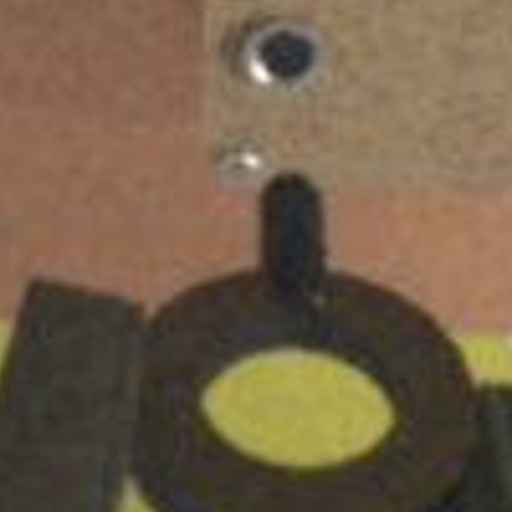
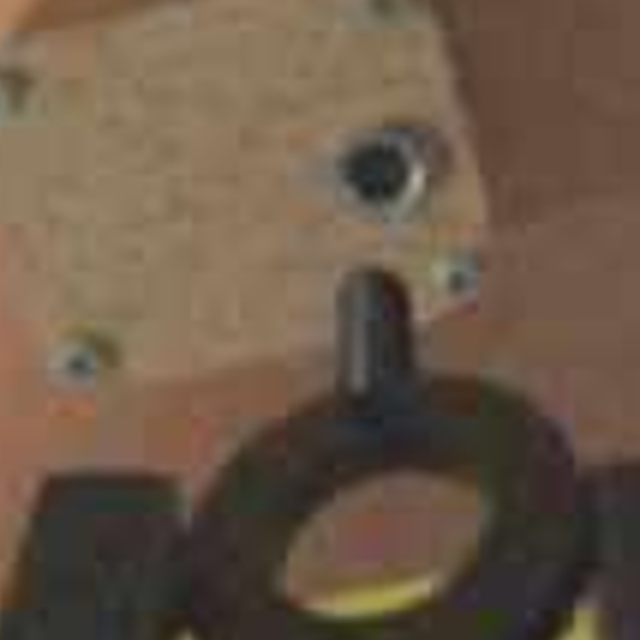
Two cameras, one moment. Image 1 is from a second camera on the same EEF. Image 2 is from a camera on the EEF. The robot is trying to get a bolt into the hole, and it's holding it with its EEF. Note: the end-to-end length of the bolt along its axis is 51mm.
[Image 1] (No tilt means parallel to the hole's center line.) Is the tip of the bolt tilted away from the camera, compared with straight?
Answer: Yes
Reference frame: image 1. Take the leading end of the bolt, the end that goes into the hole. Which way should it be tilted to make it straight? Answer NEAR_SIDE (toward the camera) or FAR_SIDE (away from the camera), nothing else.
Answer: NEAR_SIDE
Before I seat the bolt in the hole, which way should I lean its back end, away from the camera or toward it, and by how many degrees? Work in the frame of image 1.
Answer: Away from the camera, by 7.0 degrees.
